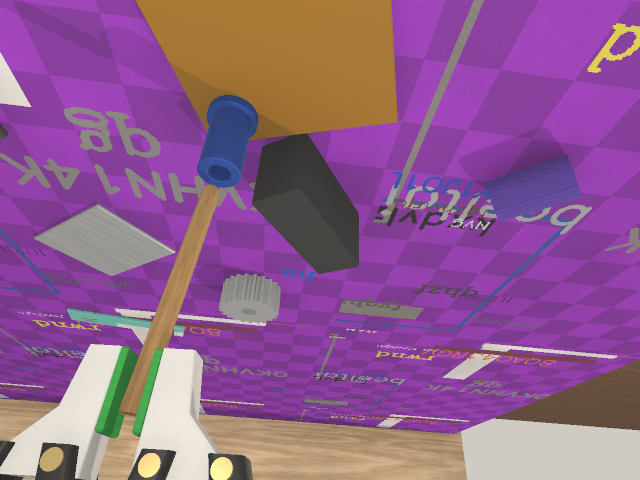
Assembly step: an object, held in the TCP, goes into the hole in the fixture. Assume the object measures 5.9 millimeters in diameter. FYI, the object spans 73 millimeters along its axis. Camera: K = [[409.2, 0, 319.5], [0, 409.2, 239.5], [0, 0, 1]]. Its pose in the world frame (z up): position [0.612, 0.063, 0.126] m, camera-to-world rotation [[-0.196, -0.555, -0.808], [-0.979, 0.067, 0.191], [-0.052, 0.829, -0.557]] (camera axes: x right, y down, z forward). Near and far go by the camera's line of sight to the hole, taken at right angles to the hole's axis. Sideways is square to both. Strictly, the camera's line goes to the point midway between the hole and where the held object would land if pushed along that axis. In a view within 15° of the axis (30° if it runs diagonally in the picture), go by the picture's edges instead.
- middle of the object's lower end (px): (213, 186)
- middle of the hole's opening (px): (218, 174)
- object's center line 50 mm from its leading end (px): (163, 324)
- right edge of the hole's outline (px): (230, 177)
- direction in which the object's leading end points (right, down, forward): [0.13, -0.82, 0.55]
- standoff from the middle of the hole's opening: 2 mm
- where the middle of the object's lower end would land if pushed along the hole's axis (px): (214, 182)
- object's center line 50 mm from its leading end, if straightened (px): (176, 326)
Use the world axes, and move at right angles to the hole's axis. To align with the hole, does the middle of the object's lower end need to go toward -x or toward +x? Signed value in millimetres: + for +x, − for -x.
4
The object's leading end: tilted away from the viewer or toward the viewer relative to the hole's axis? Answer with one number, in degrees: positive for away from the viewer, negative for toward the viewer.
-2
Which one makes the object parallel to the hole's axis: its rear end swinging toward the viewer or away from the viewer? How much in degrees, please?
toward, 2°
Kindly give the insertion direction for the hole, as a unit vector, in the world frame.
[0.00, 0.00, -1.00]
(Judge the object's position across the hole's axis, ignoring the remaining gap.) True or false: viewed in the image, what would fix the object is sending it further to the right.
True
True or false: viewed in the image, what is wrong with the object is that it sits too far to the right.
False
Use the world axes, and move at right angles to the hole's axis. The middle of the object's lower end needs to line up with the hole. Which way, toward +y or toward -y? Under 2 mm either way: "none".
-y
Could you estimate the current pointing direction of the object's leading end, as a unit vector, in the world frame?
[-0.01, -0.08, -1.00]
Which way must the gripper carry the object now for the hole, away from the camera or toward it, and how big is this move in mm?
Toward the camera, 5 mm.
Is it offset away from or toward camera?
Away
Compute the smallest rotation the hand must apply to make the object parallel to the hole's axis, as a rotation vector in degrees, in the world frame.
[4, -1, 0]
